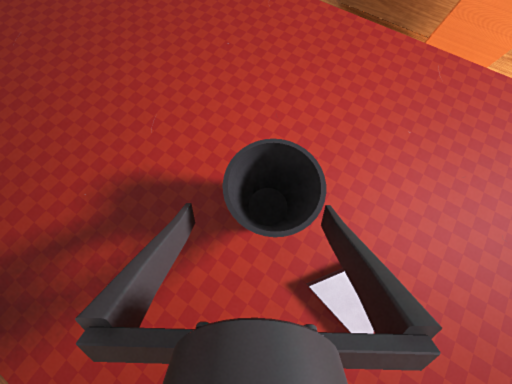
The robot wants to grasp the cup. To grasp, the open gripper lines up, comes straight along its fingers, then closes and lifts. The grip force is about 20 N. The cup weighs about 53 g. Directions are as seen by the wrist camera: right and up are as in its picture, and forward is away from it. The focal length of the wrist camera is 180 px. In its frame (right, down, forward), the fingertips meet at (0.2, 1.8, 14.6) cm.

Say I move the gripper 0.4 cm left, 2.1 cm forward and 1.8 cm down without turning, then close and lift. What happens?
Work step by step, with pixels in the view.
Open fingertips: (196, 230) and (309, 232)
Their height above the table: 2.8 cm
Way in: clear.
The fingers overlap it by 1.2 cm from their tips.
They only catch its edge, so the first finger pushes it aside.
Answer: A finger catches its edge, and pushes it aside.
